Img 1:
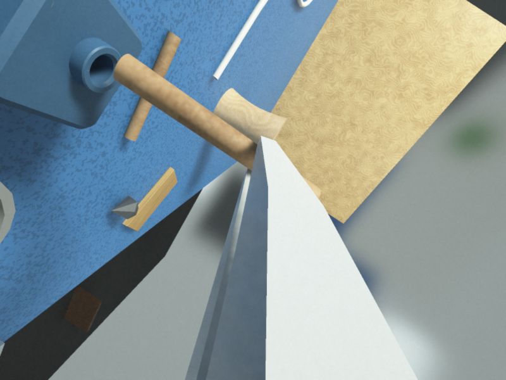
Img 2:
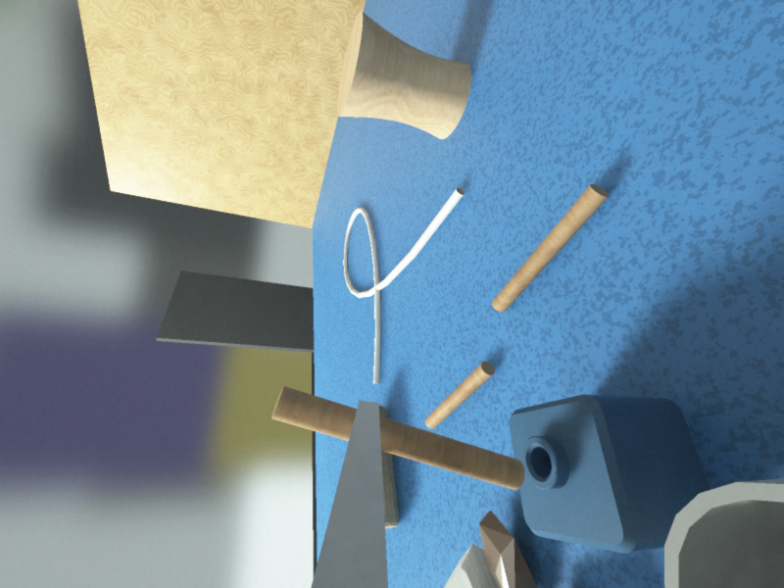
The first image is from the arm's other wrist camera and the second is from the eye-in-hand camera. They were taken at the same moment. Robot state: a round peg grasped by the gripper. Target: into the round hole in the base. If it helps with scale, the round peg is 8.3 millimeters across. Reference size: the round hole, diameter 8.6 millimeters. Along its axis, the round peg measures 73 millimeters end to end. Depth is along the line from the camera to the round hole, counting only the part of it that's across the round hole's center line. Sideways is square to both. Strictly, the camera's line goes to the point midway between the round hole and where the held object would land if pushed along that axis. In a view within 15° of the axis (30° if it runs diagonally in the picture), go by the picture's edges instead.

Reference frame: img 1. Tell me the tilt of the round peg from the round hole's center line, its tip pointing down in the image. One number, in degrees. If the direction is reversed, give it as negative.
-1
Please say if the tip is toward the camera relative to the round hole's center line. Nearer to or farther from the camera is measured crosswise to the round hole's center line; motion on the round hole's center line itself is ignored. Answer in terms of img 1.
Yes
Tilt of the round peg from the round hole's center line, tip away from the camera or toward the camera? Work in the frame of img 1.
Toward
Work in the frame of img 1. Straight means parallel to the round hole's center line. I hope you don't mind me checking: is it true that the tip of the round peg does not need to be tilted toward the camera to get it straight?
Yes
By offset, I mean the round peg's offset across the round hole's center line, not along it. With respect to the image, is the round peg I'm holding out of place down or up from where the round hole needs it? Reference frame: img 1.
up
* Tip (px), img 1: (122, 67)
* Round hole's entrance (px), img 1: (104, 71)
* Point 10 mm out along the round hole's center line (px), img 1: (132, 89)
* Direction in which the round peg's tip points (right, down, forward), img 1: [-0.81, -0.52, -0.26]
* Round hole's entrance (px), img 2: (538, 462)
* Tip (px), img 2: (515, 474)
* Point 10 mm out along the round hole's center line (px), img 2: (510, 463)
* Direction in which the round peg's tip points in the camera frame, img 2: [0.91, 0.36, 0.21]
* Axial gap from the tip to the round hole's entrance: 6.1 mm
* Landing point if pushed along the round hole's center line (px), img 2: (532, 473)
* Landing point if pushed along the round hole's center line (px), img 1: (104, 55)
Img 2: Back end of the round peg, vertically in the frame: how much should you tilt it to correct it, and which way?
15°, down
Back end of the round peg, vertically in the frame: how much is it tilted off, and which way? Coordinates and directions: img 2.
15°, up
